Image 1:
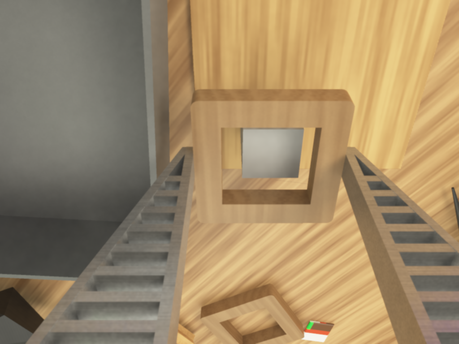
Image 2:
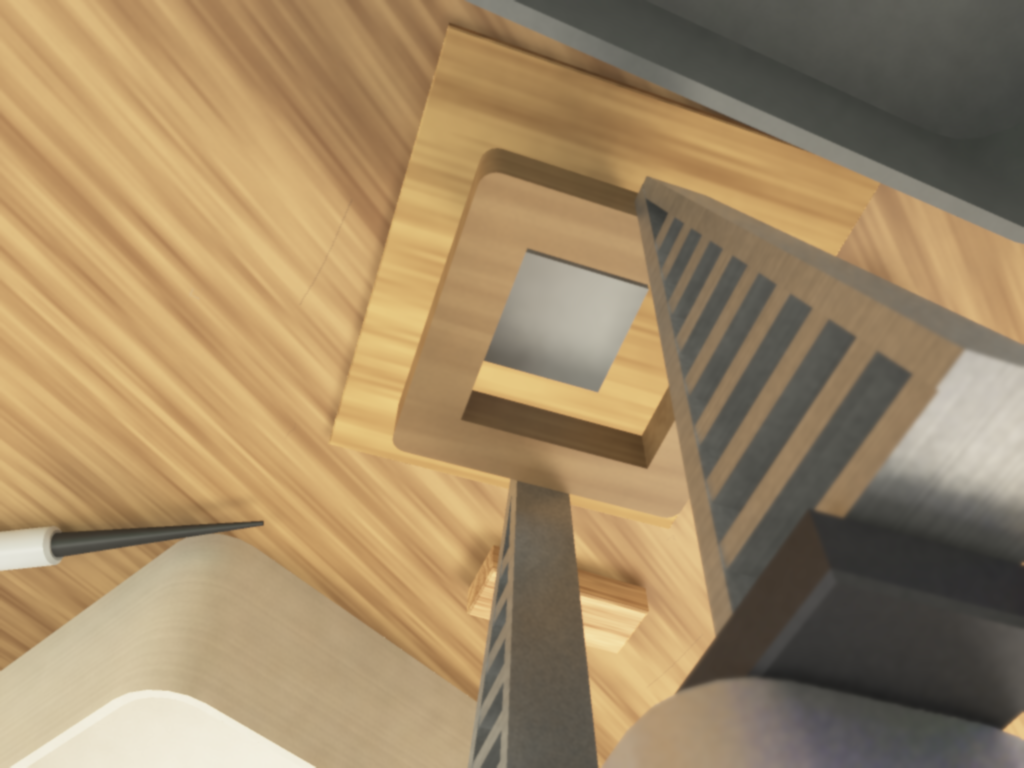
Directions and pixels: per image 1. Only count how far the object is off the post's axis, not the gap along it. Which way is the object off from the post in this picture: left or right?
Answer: left
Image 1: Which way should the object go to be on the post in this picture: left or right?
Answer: right
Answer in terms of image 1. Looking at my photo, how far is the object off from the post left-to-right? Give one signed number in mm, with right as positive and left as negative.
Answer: -2 mm
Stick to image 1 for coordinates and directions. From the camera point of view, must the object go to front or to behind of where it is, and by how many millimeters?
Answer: To behind, 4 mm
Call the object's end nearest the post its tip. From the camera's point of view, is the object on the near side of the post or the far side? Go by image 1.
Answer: The near side.
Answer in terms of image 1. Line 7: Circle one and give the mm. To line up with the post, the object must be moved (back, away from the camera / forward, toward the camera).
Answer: Back, away from the camera, 4 mm
